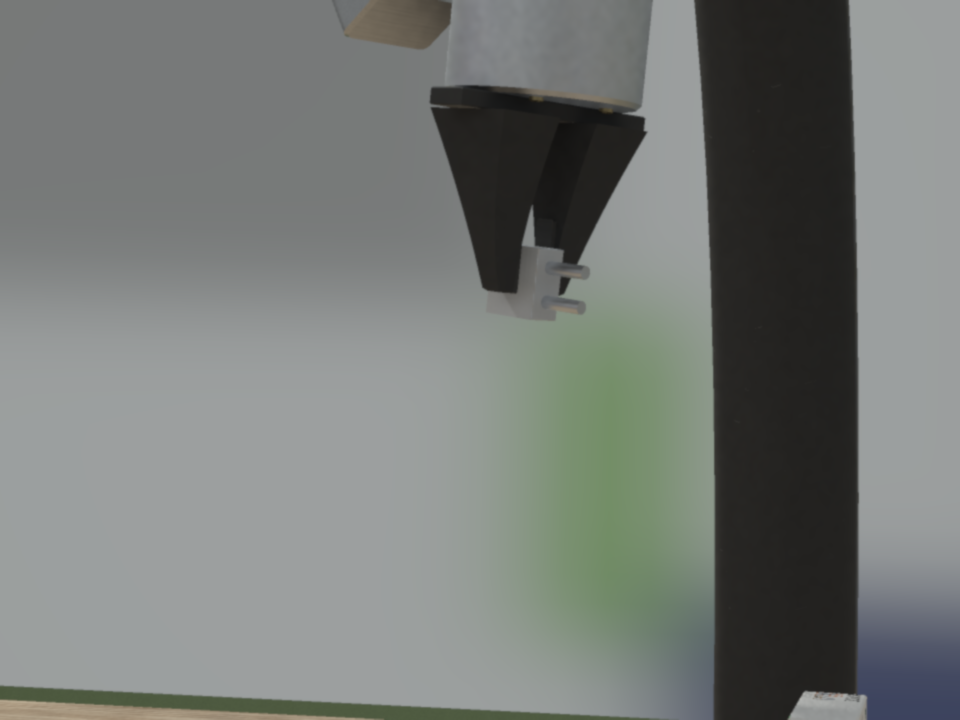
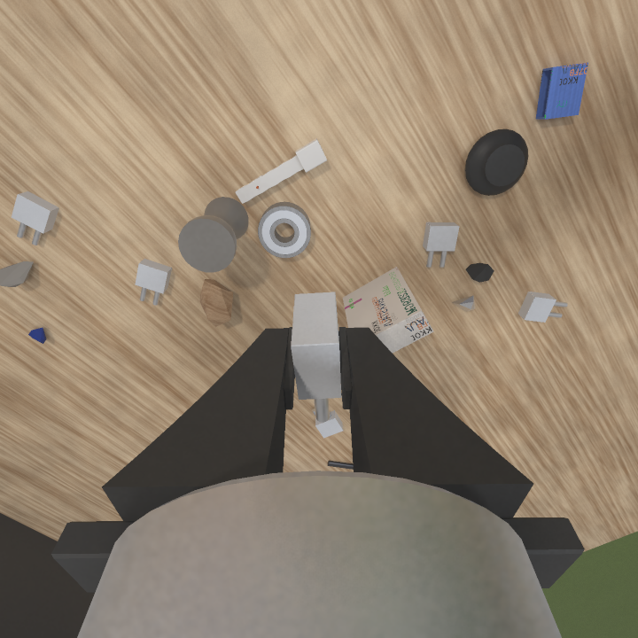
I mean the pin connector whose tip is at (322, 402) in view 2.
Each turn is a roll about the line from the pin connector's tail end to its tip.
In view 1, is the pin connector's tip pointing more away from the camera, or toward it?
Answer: toward
